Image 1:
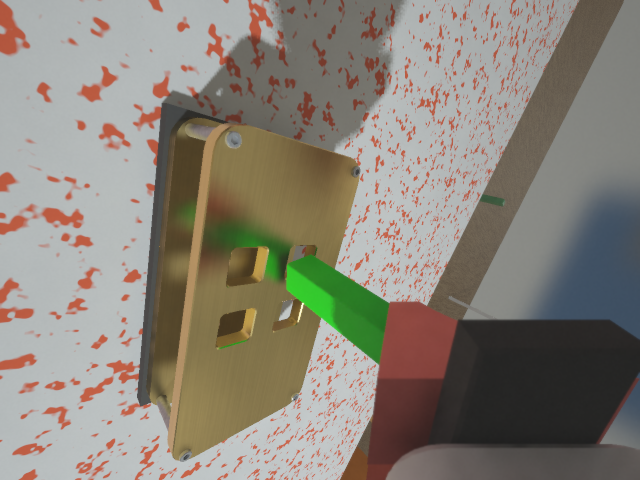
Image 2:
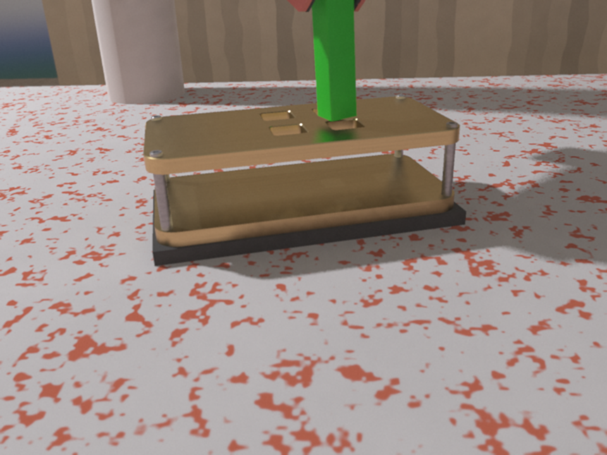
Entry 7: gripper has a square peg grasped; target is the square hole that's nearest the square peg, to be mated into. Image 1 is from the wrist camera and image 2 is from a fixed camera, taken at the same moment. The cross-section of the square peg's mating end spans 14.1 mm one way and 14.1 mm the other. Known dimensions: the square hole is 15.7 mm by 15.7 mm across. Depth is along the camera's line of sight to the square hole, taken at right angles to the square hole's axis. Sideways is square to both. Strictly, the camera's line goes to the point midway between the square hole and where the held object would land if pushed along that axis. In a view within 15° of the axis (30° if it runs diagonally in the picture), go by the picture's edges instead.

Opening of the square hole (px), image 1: [301, 262]
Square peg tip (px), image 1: [299, 272]
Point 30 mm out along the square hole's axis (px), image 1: [350, 292]
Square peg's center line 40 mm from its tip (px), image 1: [371, 323]
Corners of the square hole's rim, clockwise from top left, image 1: [291, 246], [317, 245], [309, 275], [284, 279]
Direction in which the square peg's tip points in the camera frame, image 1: [-0.67, -0.39, 0.64]
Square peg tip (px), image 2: [337, 115]
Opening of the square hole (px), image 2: [345, 124]
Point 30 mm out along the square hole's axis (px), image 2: [345, 58]
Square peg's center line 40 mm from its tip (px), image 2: [333, 26]
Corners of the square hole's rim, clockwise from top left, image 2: [324, 121], [356, 118], [366, 126], [333, 129]
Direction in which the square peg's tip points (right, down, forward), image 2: [0.07, 0.90, 0.44]
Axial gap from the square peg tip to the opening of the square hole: 0.0036 m
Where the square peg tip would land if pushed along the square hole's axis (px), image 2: [337, 123]
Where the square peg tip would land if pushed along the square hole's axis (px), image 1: [294, 268]

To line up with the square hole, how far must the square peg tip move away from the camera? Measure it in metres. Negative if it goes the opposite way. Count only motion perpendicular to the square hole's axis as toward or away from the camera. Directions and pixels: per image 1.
0.0013

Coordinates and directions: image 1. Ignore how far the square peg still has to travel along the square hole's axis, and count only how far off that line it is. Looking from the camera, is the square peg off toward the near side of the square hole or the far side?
Near side

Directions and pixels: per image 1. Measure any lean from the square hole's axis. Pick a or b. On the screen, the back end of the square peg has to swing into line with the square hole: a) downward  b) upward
b

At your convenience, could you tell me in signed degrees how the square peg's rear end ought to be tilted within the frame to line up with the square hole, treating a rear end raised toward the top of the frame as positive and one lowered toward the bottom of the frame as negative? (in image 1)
+2°

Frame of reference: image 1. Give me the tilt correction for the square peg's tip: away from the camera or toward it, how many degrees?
Away from the camera, 2°

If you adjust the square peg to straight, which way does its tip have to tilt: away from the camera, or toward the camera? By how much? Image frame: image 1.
Away from the camera, 2 degrees

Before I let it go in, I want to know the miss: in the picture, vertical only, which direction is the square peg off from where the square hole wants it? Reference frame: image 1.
Down

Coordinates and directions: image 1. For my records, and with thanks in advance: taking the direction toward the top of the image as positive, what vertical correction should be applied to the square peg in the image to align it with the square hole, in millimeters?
+4.2 mm

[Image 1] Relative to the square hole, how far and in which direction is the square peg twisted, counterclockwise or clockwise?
It's twisted 15° counterclockwise.

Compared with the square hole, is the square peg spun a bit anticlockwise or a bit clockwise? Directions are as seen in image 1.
anticlockwise

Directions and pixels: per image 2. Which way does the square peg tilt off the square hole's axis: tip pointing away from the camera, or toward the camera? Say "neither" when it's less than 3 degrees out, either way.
neither
